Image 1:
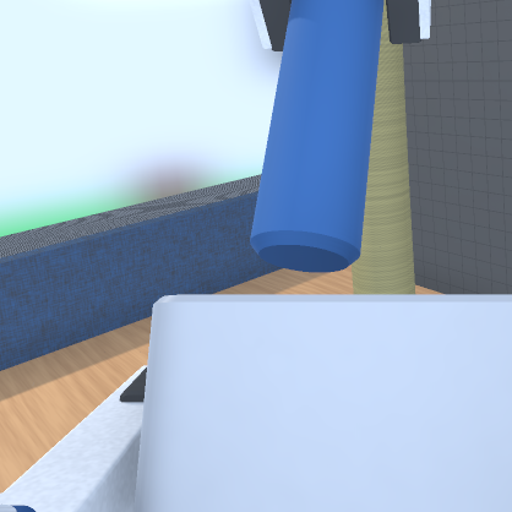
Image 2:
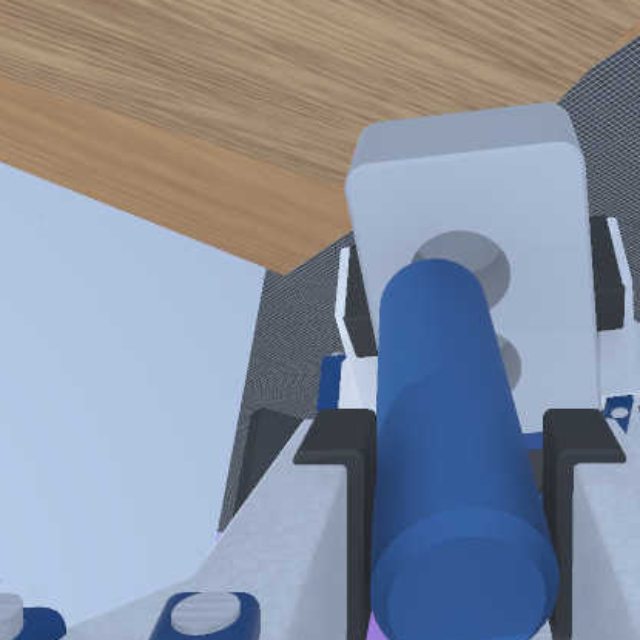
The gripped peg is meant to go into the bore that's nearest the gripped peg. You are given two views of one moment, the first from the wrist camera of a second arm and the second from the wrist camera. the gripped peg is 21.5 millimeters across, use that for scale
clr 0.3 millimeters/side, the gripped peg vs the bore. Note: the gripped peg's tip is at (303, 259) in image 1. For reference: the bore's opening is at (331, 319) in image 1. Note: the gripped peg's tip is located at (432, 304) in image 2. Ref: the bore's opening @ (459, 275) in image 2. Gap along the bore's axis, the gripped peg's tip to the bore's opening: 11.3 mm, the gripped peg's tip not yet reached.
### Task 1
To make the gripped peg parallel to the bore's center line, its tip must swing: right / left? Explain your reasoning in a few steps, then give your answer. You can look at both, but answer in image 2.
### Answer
Tip at (432, 304)
50 mm back along its center line: (449, 449)
If it were straight, that would be at (422, 492)
The difference has a component of 25.9 px right
At about 6.87 px/mm, that's 25.9 / 6.87 = 3.8 mm
Its rear end leans asin(3.8 / 50) = 4° that way, so its tip points left
Final answer: Right

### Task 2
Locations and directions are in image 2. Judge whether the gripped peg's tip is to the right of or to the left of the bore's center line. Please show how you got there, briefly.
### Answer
Tip at (432, 304), bore at (459, 275)
Gap along the axis ≈ 11.3 mm
Pushed straight in, it lands at (434, 275)
Its miss has a component of 25.5 px left
Scale that way ≈ 4.63 px/mm
Offset = 25.5 / 4.63 = 5.5 mm
Final answer: Left

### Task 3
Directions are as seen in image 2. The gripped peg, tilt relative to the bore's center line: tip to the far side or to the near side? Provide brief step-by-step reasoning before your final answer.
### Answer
If it were straight, the gripped peg would be seen about 33° from end-on
It's seen about 25° from end-on
Its rear end leans 33 - 25 = 8° to the near side, so its tip points to the far side
Final answer: Far side
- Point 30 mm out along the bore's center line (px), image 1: (332, 165)
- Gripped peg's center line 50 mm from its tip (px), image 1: (332, 46)
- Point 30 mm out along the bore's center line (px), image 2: (460, 361)
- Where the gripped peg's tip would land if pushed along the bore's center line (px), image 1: (302, 320)
